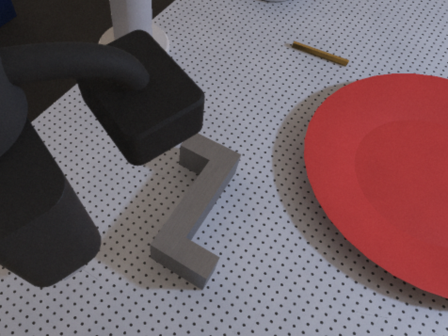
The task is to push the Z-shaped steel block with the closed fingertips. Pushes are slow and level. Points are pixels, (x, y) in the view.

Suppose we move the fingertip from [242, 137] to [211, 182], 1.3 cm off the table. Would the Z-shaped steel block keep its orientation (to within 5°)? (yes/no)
yes
